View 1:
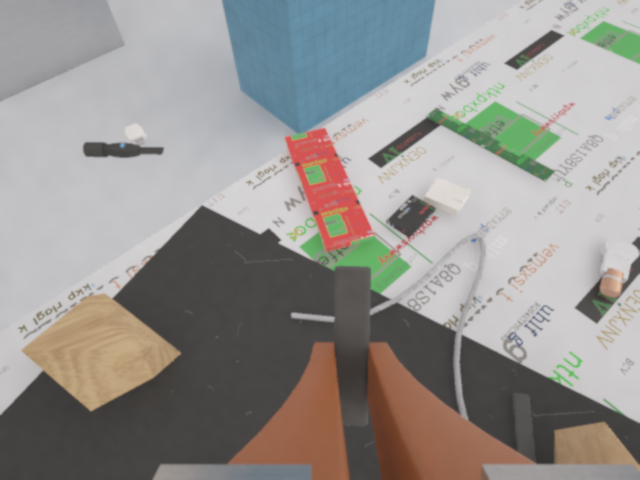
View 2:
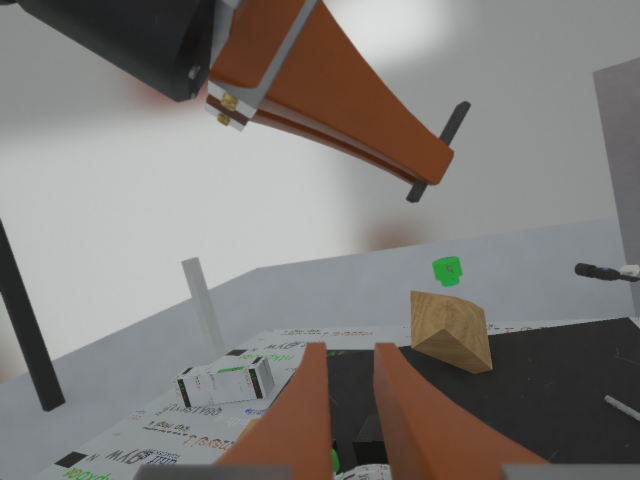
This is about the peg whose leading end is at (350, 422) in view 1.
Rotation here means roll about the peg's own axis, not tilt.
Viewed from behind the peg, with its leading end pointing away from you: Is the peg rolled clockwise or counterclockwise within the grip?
clockwise

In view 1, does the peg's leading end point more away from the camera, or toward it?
away
